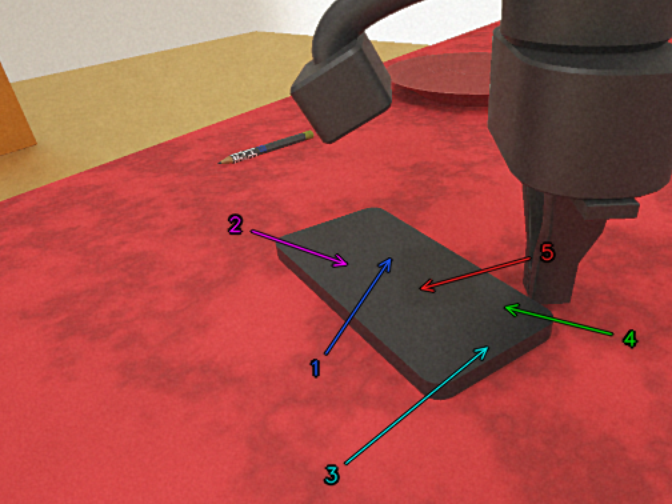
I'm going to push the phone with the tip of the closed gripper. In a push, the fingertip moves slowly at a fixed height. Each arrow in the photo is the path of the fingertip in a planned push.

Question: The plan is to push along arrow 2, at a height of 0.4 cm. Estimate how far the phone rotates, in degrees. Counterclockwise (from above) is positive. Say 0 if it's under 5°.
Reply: 0
